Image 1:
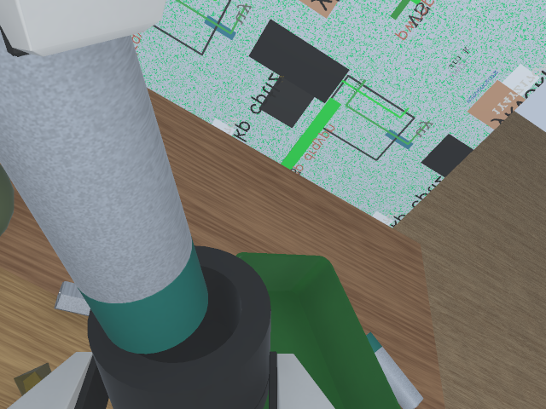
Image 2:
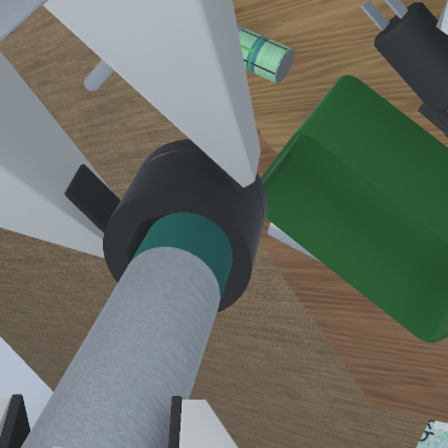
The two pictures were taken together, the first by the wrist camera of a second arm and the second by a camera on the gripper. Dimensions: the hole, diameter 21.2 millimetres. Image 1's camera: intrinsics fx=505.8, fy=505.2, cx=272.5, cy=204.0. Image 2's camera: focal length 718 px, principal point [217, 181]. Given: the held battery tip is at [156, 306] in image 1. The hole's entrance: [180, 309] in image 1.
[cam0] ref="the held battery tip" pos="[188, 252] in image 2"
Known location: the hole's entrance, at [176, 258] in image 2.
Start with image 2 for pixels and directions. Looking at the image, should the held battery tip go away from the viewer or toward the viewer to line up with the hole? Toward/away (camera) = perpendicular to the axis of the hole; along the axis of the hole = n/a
away
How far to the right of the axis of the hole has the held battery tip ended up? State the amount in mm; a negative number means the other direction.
2
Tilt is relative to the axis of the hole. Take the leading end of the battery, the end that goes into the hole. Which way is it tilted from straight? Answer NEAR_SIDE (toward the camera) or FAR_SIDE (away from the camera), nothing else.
FAR_SIDE
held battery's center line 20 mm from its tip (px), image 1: [122, 230]
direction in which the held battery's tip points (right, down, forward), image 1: [0.08, 0.69, 0.72]
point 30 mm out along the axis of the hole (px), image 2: [133, 362]
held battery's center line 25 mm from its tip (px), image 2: [157, 322]
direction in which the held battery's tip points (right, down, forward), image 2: [0.18, -0.38, 0.91]
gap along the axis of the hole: 1 mm
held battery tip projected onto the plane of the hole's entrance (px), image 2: [189, 248]
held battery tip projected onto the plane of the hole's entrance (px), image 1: [157, 310]
